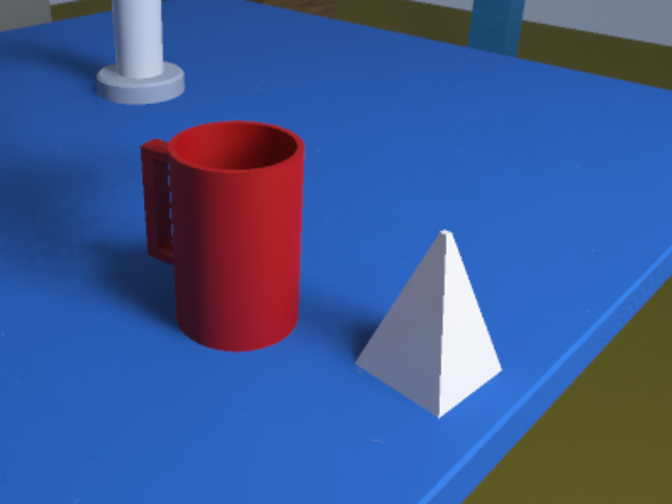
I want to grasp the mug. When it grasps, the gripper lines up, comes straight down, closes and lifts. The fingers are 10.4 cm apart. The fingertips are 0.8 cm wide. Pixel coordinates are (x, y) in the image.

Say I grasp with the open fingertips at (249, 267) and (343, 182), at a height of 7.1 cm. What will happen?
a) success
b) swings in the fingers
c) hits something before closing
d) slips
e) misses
d
